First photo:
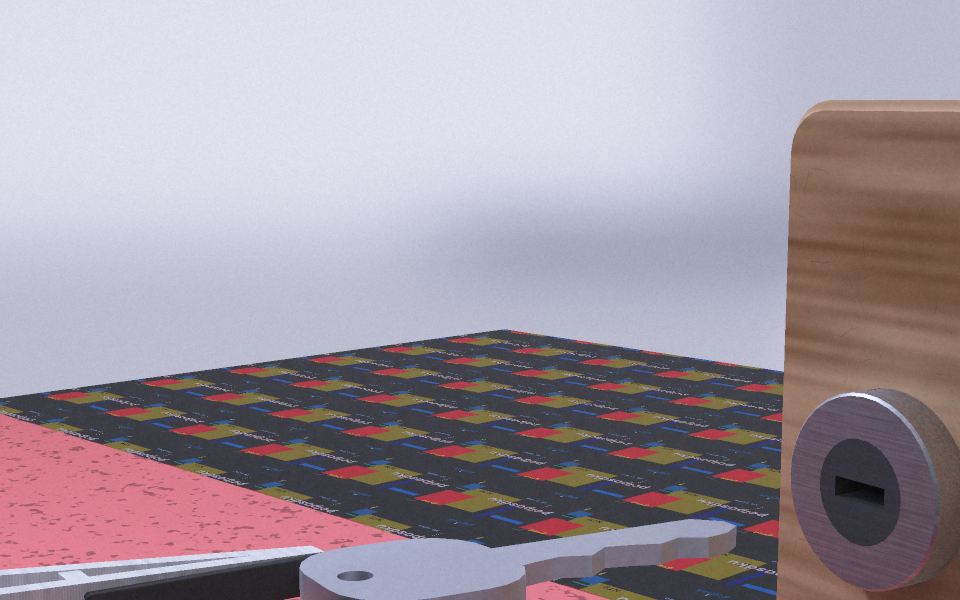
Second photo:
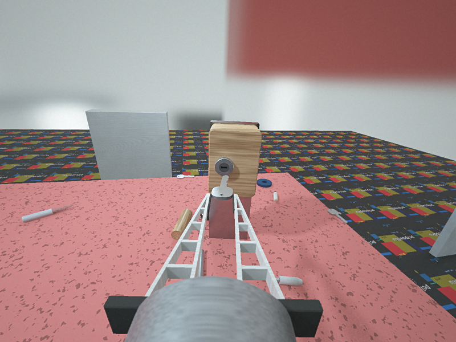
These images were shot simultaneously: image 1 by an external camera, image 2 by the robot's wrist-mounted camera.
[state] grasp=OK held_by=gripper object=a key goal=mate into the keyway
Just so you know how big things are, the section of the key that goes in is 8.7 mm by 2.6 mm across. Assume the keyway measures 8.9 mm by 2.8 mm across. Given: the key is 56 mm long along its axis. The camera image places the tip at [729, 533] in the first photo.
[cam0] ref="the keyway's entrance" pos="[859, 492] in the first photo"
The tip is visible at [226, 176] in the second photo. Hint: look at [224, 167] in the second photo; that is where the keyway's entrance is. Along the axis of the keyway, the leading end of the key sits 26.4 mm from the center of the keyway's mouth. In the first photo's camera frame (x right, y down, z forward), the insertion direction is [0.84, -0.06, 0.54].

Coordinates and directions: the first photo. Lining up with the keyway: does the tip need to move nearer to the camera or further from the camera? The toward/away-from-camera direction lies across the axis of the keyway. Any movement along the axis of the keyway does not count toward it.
further
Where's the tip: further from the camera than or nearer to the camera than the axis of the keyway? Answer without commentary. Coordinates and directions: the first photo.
nearer
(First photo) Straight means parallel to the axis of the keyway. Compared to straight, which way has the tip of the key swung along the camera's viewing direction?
Toward the camera
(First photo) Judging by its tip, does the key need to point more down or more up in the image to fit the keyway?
up
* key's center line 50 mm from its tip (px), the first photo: [363, 590]
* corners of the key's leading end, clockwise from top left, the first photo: [723, 521], [736, 525], [736, 545], [723, 541]
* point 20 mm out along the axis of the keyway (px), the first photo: [749, 512]
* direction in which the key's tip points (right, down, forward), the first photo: [0.88, -0.05, 0.47]
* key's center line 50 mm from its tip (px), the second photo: [221, 195]
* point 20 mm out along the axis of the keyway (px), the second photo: [223, 173]
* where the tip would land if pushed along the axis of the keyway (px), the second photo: [226, 168]
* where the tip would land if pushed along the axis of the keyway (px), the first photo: [877, 505]
